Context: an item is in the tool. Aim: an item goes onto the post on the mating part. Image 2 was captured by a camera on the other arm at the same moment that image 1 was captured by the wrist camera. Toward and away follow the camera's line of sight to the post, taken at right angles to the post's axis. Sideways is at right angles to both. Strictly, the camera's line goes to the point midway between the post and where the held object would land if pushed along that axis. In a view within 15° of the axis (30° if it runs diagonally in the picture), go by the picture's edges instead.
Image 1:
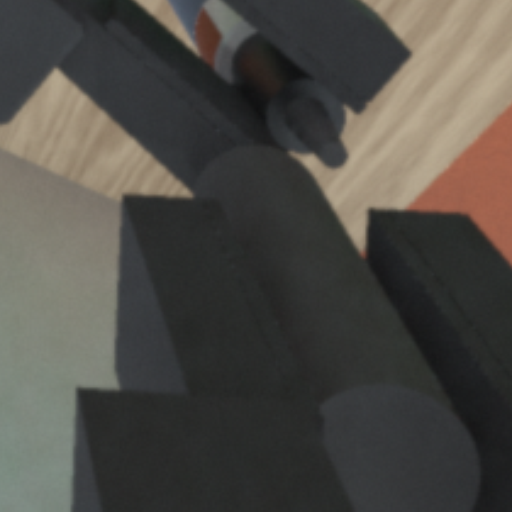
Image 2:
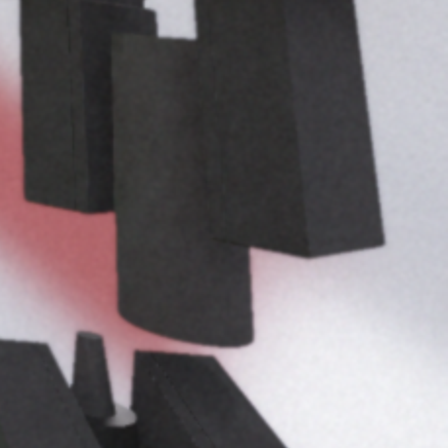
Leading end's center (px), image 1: (256, 205)
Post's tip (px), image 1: (334, 155)
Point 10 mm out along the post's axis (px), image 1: (367, 202)
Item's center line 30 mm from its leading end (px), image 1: (345, 388)
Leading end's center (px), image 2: (183, 326)
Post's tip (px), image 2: (89, 334)
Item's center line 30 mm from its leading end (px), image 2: (175, 104)
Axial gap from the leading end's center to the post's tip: 3.5 mm
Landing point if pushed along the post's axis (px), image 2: (185, 354)
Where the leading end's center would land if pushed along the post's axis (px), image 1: (248, 189)
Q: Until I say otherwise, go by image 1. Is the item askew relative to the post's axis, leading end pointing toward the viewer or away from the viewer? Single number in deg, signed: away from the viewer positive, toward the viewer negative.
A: +1
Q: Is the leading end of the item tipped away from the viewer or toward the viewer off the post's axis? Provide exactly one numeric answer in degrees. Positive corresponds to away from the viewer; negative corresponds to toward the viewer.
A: +1
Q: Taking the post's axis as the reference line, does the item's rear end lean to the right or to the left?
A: Left
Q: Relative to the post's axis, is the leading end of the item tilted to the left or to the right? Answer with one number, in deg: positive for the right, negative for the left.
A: +2
